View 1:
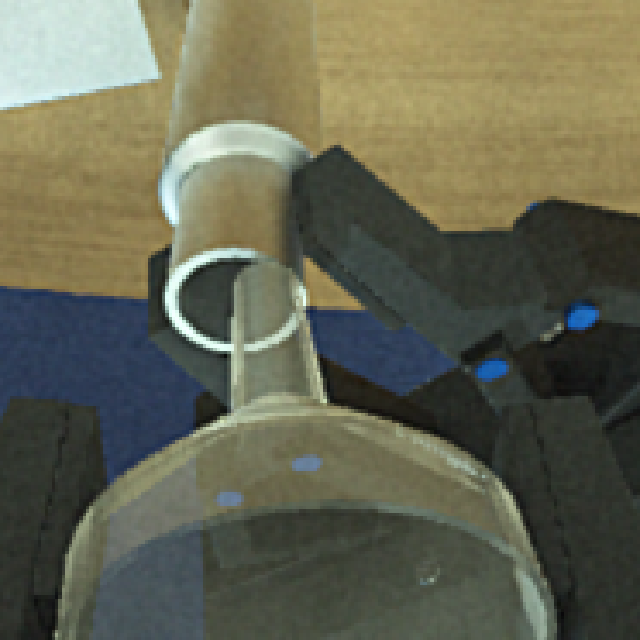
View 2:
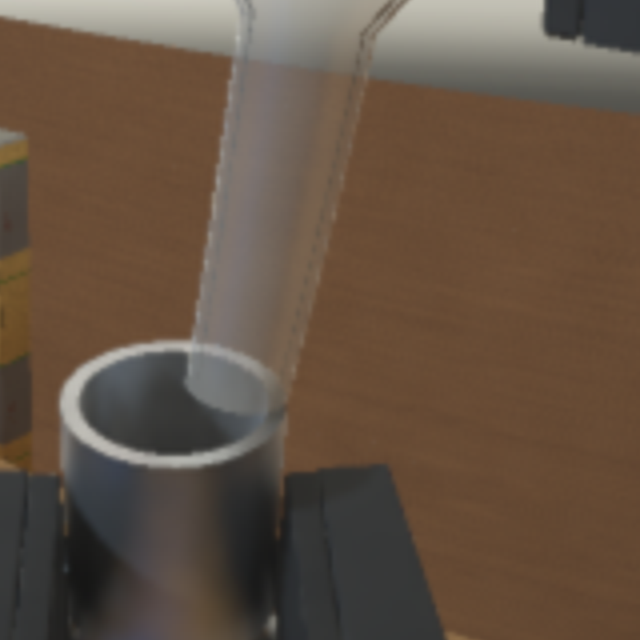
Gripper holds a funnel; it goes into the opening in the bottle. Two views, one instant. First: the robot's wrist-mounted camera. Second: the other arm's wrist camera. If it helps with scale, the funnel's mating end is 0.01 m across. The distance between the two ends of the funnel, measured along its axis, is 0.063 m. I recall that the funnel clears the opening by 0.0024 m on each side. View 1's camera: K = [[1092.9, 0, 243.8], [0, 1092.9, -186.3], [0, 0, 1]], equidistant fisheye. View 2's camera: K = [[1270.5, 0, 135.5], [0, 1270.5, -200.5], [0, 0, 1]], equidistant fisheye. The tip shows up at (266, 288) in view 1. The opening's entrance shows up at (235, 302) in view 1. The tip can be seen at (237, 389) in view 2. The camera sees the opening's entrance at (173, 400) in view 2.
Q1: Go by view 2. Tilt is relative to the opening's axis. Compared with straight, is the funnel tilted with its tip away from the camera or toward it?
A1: It's tilted with its tip toward the camera.
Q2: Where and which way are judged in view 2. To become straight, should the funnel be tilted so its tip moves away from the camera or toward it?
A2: It should be tilted so its tip moves away from the camera.
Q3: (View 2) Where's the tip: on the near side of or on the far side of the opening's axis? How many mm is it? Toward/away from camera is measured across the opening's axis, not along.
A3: far side, 0.4 mm
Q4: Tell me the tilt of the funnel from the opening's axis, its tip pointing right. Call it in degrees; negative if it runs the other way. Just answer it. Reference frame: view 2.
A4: -9
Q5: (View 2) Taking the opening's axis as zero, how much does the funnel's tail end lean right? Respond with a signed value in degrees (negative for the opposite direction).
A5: 9
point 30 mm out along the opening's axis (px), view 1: (224, 479)
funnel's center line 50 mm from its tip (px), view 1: (296, 566)
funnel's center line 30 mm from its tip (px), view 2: (308, 23)
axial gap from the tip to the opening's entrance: 0.9 mm
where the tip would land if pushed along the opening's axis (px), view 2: (236, 398)
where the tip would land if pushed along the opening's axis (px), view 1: (266, 284)
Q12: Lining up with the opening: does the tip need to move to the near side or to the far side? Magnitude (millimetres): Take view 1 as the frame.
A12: far side, 3.2 mm
